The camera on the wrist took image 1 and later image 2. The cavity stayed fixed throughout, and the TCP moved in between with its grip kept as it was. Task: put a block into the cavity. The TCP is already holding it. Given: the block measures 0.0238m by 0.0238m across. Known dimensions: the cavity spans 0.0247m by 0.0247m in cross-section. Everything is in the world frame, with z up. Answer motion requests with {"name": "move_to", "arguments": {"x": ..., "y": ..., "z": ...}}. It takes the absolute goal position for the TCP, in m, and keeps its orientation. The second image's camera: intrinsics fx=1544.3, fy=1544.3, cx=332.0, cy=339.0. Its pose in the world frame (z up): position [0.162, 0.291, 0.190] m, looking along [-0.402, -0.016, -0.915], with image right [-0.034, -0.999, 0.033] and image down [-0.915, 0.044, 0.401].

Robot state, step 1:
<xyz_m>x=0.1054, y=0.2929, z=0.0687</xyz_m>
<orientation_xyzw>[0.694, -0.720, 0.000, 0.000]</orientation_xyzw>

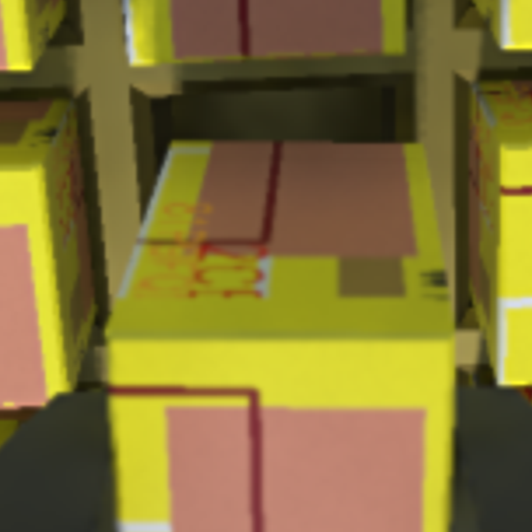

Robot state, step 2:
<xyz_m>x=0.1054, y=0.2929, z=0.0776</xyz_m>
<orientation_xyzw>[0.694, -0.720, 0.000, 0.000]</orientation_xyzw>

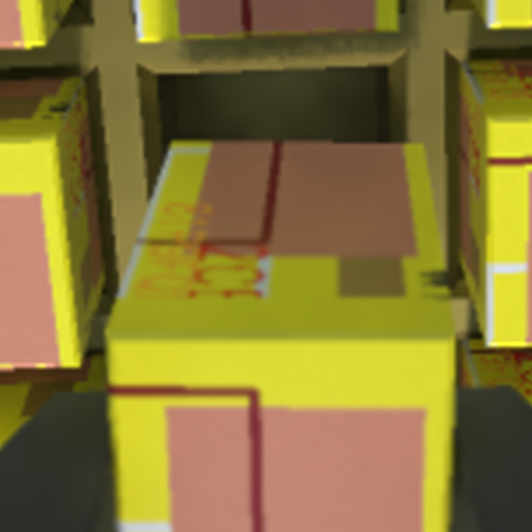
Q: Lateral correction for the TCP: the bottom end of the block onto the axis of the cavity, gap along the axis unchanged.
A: {"name": "move_to", "arguments": {"x": 0.1072, "y": 0.2948, "z": 0.0776}}
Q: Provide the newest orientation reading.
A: [0.694, -0.720, 0.000, 0.000]
